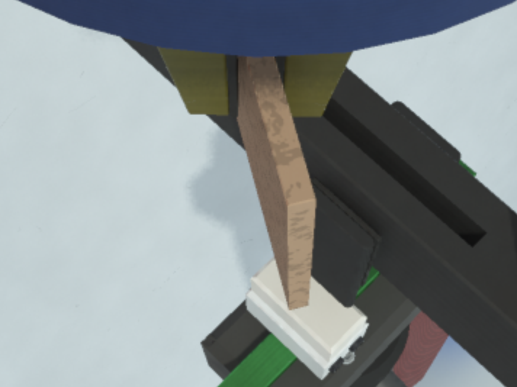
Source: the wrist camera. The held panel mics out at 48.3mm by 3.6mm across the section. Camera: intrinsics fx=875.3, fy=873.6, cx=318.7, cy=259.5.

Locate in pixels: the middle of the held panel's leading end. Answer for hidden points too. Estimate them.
x=265, y=185
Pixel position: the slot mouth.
x=387, y=159
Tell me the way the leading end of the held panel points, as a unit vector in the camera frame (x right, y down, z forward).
[-0.03, 0.29, 0.96]
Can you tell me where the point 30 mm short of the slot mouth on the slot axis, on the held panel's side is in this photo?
x=420, y=77
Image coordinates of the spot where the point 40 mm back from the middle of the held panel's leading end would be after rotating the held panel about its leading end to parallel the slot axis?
x=280, y=61
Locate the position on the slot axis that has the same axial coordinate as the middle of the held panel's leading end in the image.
x=397, y=135
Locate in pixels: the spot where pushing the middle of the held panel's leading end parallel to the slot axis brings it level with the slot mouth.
x=262, y=207
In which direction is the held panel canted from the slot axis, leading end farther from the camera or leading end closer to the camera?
Farther
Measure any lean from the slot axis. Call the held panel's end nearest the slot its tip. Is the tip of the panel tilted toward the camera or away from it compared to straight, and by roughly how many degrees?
Away from the camera, 5°
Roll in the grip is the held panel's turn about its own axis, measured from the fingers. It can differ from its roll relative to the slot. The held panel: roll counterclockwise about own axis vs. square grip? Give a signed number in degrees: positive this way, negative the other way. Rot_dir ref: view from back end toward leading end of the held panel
14
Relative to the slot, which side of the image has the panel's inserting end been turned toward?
Right
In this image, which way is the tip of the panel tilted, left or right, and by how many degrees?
Right, 4 degrees
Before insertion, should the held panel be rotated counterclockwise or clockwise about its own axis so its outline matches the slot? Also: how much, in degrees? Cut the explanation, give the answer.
Counterclockwise, 31°
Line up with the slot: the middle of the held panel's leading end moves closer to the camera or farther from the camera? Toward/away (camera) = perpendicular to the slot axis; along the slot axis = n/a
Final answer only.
Farther
